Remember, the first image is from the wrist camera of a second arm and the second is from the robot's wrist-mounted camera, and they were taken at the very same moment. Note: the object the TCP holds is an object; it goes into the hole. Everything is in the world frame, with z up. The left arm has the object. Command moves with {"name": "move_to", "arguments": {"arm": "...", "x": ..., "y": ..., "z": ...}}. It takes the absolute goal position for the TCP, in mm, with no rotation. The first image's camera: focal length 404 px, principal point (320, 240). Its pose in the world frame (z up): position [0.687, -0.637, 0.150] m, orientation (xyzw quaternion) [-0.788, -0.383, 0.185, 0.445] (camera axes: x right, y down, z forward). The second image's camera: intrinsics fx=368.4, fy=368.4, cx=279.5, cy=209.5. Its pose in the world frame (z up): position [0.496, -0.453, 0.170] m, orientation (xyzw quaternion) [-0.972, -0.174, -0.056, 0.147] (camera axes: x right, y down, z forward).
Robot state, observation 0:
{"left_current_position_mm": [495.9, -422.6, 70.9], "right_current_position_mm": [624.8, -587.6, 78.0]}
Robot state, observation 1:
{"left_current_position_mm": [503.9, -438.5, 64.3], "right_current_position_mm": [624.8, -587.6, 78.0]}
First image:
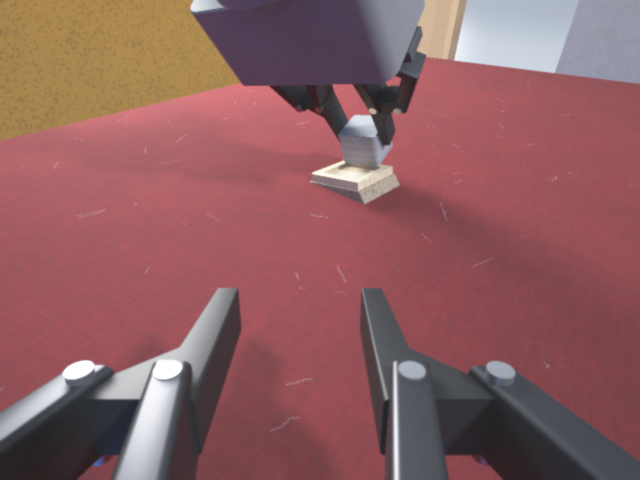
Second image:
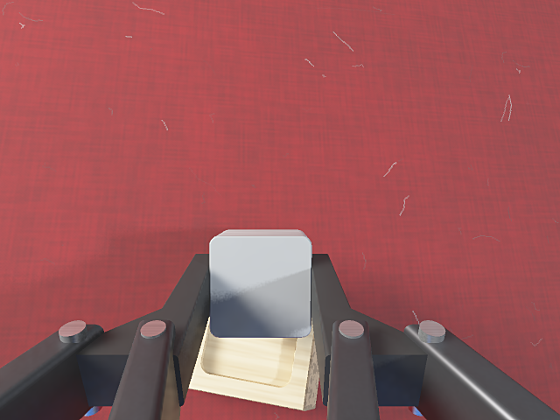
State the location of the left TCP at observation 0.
[495.9, -422.6, 70.9]
